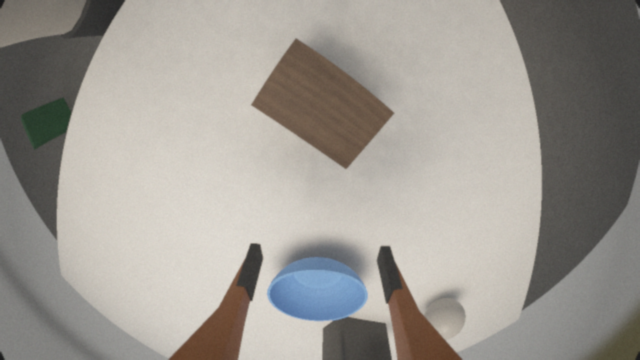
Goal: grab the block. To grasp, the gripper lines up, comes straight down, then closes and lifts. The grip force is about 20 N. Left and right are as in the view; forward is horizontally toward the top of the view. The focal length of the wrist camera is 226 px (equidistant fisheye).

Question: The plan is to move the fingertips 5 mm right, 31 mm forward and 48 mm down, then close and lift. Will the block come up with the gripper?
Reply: No.

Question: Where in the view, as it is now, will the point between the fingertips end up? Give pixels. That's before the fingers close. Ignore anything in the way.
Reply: (328, 170)

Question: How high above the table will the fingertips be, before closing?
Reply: 22 mm

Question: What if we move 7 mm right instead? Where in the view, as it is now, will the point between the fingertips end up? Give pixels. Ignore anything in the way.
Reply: (332, 253)

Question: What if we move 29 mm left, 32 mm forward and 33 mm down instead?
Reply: (275, 178)

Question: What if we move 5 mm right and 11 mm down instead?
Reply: (327, 241)

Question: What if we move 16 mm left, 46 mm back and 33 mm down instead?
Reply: (301, 261)
